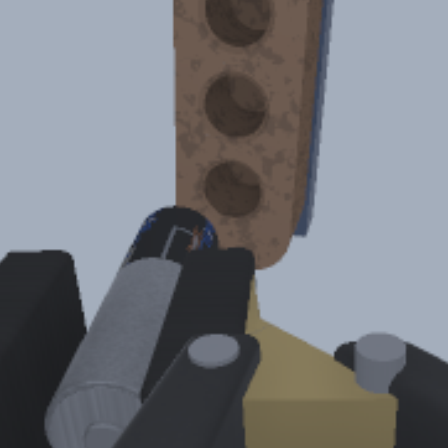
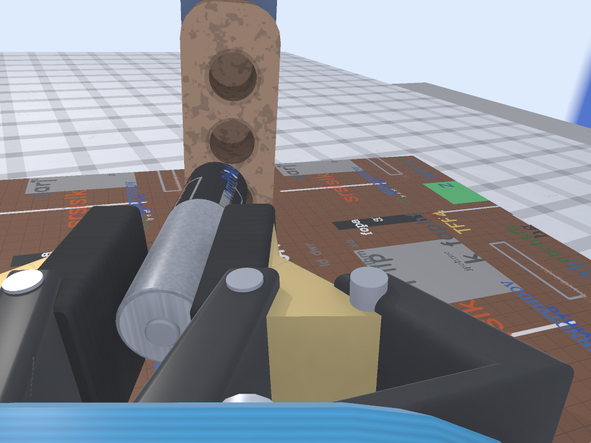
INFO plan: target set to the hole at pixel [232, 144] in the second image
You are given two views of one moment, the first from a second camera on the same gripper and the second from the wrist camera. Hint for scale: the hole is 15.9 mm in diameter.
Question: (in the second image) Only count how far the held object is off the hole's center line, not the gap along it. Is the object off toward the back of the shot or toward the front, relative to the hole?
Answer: Toward the front
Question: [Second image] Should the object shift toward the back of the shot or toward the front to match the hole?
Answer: Toward the back
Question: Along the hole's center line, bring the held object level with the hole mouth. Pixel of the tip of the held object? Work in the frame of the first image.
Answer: (252, 139)
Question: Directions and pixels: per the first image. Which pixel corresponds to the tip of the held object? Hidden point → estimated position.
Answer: (179, 242)
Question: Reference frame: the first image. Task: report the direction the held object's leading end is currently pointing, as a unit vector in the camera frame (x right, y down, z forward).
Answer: [0.02, -0.47, 0.88]
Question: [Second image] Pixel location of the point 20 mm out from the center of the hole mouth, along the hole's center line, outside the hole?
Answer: (234, 163)
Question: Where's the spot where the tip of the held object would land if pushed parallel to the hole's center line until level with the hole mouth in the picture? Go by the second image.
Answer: (217, 123)
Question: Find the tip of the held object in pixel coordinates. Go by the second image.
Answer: (217, 189)
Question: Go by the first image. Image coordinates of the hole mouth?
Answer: (233, 108)
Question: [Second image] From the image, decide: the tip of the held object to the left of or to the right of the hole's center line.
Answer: left
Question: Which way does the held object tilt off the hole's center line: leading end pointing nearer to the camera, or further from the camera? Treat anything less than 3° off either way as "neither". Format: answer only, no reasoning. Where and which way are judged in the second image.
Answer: neither
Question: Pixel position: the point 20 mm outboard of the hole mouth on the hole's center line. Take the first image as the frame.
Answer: (211, 132)
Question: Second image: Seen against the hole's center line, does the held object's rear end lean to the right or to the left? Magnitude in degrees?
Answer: left, 9°
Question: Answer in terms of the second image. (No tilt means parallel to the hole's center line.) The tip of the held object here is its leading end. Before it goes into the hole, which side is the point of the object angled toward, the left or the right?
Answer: It's angled toward the right.
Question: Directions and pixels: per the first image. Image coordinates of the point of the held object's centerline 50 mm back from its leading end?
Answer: (108, 435)
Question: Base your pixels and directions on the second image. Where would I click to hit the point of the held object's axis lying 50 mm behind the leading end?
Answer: (163, 329)
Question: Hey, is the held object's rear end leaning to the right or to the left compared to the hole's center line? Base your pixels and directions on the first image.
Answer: right
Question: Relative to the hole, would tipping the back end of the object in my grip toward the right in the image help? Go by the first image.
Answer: No
